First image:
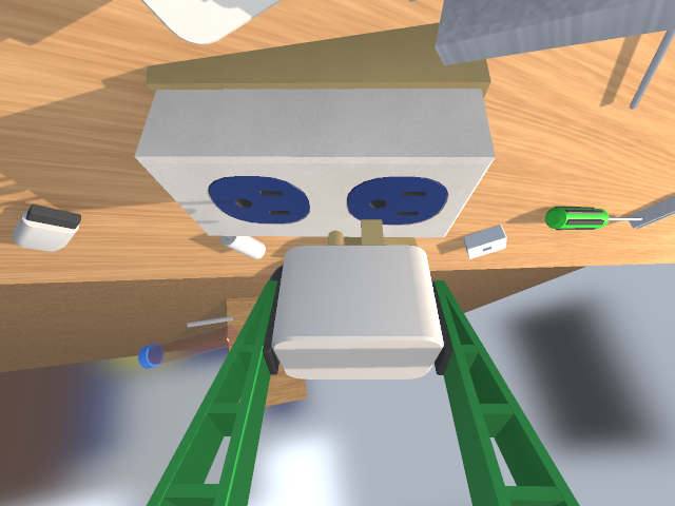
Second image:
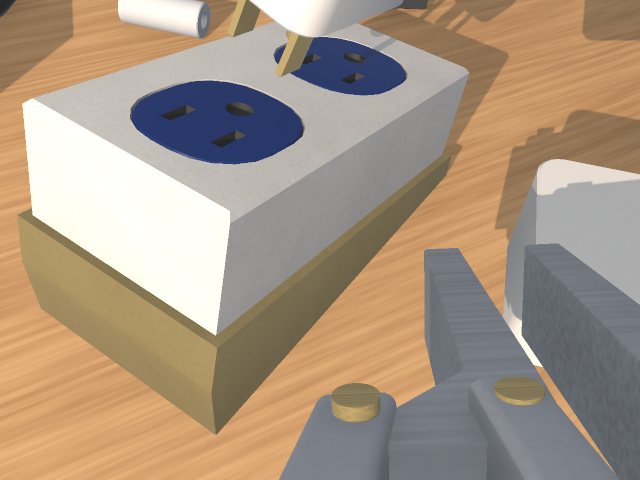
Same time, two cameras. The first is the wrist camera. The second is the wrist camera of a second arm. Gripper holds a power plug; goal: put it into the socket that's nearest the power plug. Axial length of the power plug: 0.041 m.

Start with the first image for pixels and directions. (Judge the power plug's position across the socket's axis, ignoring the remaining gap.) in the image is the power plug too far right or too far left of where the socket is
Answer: too far left

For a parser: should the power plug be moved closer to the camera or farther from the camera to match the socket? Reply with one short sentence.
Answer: It should be moved farther from the camera.

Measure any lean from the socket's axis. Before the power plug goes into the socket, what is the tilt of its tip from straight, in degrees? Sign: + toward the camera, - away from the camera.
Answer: -15°

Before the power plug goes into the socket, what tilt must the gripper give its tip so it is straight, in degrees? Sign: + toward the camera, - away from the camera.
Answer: +15°

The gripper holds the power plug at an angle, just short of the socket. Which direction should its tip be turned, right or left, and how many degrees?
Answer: Right, 2 degrees
